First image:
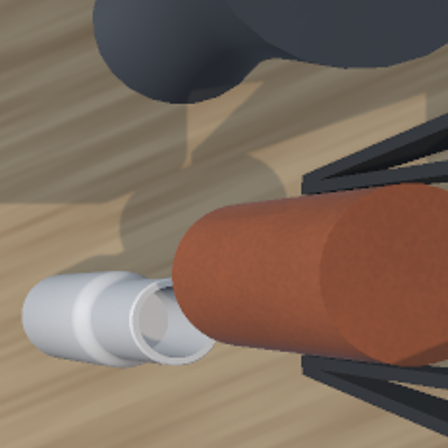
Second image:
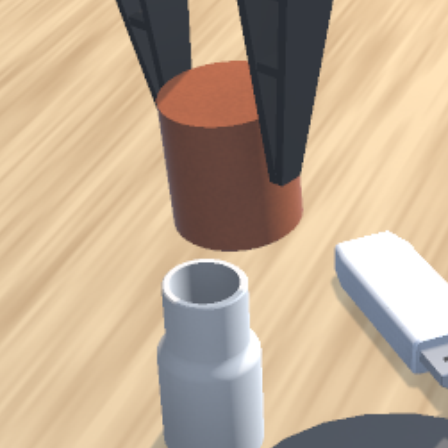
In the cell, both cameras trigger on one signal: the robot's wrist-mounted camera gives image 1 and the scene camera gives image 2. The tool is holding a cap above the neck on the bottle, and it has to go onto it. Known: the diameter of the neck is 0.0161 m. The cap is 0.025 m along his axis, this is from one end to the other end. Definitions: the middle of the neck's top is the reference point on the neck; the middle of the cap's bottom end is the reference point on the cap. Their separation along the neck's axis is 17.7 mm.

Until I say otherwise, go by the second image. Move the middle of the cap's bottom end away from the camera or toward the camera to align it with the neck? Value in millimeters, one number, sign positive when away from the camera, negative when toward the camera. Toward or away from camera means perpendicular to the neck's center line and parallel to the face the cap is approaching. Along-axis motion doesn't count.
4.8
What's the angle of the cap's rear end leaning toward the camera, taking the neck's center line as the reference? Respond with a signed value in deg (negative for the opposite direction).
0
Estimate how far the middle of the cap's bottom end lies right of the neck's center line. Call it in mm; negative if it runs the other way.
6.7
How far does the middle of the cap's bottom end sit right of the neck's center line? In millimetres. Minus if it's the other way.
6.7
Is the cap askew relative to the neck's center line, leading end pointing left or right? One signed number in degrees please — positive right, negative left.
3
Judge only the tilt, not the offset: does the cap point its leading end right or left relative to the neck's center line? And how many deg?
3° right
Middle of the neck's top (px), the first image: (176, 321)
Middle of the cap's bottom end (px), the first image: (241, 274)
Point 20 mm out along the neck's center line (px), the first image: (266, 326)
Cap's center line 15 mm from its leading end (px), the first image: (334, 274)
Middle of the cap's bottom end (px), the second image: (238, 215)
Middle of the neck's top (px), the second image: (204, 282)
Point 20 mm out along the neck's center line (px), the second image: (198, 192)
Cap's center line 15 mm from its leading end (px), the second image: (229, 142)
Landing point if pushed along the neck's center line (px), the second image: (241, 296)
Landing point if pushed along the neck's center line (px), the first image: (165, 278)
